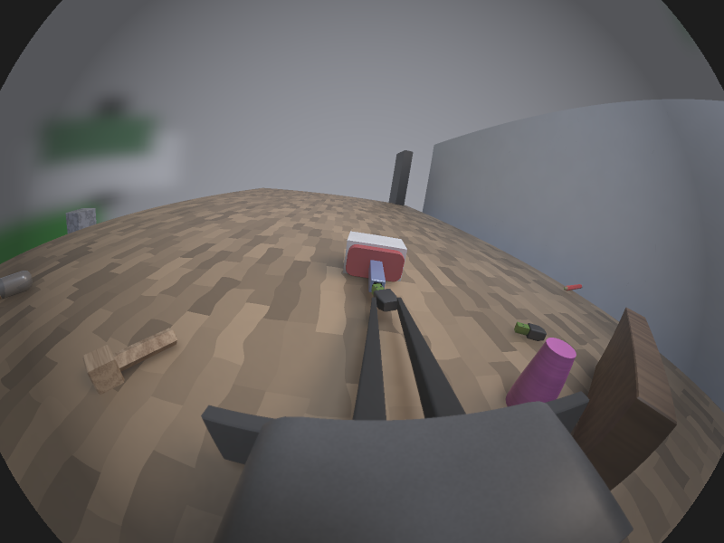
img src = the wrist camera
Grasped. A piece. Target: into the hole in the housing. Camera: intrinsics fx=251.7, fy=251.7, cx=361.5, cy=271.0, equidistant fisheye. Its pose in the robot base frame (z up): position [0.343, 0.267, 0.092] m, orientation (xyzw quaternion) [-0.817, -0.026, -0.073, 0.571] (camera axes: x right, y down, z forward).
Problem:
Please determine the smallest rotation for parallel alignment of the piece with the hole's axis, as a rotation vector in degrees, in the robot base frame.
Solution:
[0, 0, -18]

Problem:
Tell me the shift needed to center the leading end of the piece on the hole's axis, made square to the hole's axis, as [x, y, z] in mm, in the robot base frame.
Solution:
[0.8, -0.1, 0.0]

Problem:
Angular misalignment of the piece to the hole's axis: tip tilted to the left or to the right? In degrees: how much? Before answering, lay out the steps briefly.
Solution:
Tip at (376, 288)
20 mm back along its center line: (385, 300)
If it were straight, that would be at (377, 299)
The difference has a component of 8.6 px to the right
At about 1.43 px/mm, that's 8.6 / 1.43 = 6.0 mm
Its rear end leans asin(6.0 / 20) = 17° that way, so its tip points to the left
=> 17° left

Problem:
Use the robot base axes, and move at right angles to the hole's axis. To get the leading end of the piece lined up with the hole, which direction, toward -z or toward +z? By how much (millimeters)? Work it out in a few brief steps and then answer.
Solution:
Move to the right ≈ 0.8 mm, along [0.97, -0.06, 0.24]
Move further from the camera ≈ 0.2 mm, along [0.24, -0.02, -0.97]
z: 0.8 × 0.24 + 0.2 × -0.97 = 0.0 mm
=> 0.0 mm
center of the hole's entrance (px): (377, 286)
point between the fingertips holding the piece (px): (386, 301)
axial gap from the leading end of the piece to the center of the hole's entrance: 2.6 mm
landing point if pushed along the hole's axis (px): (376, 286)
